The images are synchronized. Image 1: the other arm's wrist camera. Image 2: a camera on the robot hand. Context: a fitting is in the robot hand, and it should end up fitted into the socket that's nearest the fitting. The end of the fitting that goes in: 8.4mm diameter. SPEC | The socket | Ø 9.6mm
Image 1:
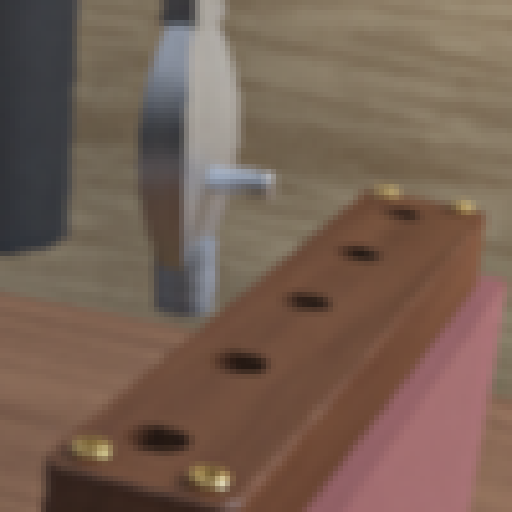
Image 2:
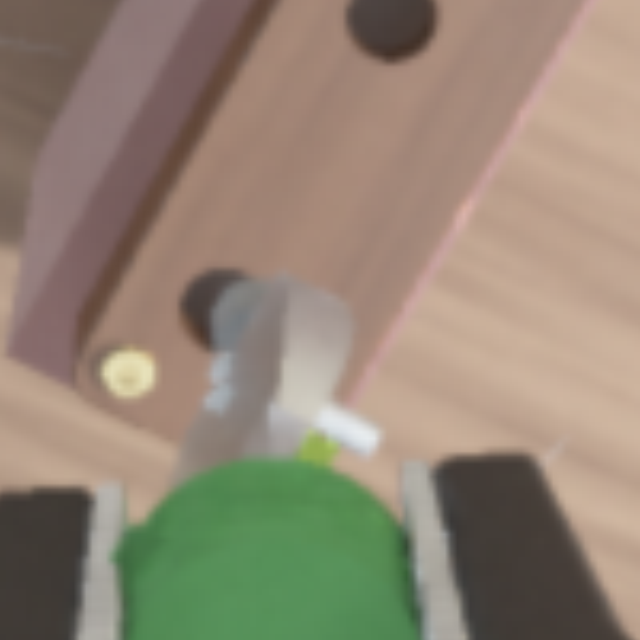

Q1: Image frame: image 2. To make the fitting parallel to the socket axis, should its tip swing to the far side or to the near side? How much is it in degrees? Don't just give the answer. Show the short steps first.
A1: Tip at (257, 317)
50 mm back along its center line: (266, 521)
If it were straight, that would be at (285, 529)
The difference has a component of 9.3 px to the near side
At about 11.73 px/mm, that's 9.3 / 11.73 = 0.8 mm
Its back end leans asin(0.8 / 50) = 1° that way, so its tip points to the far side
So: 1 degree to the near side
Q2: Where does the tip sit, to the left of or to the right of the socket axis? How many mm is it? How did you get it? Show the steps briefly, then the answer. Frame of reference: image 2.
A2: Tip at (257, 317), socket at (223, 310)
Gap along the axis ≈ 17.4 mm
Pushed straight in, it lands at (249, 262)
Its miss has a component of 31.6 px right
Scale that way ≈ 9.54 px/mm
Offset = 31.6 / 9.54 = 3.3 mm
So: 3.3 mm right
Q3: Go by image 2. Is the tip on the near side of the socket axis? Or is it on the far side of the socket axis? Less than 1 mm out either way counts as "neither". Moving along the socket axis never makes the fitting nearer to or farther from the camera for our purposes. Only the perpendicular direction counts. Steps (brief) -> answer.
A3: Image 2: tip at (257, 317), socket at (223, 310)
Image 1: tip at (182, 307), socket at (157, 438)
Let g be the gap along the axis, d the offset away from image 2's camera, and s the offset to the right in image 2
s ≈ 3.3 mm
In image 2 it looks 0.9 mm out along the axis: 0.33 g + 0.94 d - 0.02 s = 0.9
In image 1 it looks 18.2 mm out along the axis: 0.92 g - 0.37 d + 0.11 s = 18.2
Solving: g = 17.4 mm, d = -5.1 mm
So: Near side
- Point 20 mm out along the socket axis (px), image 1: (169, 301)
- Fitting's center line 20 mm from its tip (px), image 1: (188, 165)
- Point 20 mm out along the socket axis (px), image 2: (229, 377)
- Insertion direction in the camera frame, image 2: [-0.04, -0.36, 0.93]
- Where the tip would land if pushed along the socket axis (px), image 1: (172, 424)
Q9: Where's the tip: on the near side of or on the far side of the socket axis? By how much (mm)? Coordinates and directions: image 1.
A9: 5.7 mm to the far side
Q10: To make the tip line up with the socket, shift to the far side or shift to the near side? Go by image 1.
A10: Near side
